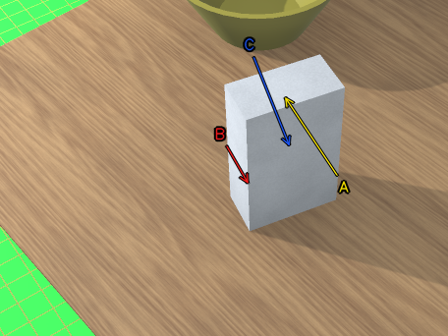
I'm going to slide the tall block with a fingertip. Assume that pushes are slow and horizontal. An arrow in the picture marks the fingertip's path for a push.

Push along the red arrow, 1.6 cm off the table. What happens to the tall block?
It slides, and turns counterclockwise by about 20° (seen from above).

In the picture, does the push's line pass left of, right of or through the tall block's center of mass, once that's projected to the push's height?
Left of it

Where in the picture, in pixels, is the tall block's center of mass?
[283, 145]

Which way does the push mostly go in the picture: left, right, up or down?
down

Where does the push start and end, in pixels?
From [226, 146] to [247, 182]
